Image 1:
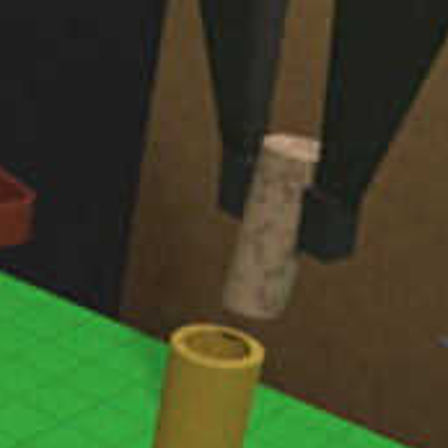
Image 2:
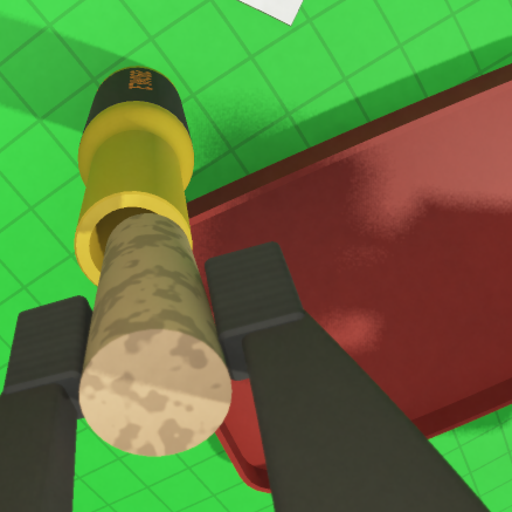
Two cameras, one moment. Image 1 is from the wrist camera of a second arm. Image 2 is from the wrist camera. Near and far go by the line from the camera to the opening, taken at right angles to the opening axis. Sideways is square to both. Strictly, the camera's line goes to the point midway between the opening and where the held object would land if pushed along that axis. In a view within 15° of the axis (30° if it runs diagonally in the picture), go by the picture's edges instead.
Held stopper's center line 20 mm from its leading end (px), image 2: (151, 313)
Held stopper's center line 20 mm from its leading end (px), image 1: (276, 225)
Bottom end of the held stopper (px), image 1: (251, 304)
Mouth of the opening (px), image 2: (133, 247)
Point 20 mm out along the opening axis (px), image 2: (130, 307)
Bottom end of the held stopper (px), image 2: (148, 253)
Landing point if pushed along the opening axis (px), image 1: (241, 349)
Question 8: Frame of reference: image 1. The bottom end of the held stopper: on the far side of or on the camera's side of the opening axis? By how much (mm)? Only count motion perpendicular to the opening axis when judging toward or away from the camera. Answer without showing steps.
0.1 mm to the camera's side
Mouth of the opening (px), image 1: (217, 344)
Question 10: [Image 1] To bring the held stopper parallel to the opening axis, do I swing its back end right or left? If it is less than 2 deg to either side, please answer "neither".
Left
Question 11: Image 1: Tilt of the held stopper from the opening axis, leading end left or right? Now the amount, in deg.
5 deg left
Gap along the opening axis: 11.9 mm
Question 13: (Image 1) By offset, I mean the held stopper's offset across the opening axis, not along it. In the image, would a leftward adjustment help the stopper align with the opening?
Yes
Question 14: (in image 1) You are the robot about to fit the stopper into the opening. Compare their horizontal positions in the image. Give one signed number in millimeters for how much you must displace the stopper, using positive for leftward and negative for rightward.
+5.3 mm
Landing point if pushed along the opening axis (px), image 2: (147, 222)
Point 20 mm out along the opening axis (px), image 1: (232, 268)
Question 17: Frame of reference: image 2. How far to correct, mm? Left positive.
2.4 mm
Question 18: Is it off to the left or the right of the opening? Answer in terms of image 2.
right
